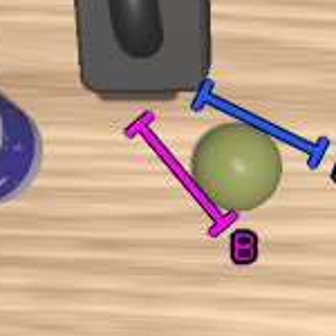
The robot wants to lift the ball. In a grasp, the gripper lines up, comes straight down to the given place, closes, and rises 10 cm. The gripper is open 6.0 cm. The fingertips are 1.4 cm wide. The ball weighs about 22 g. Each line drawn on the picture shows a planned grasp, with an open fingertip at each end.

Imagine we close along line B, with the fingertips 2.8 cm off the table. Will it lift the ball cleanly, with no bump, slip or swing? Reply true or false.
false
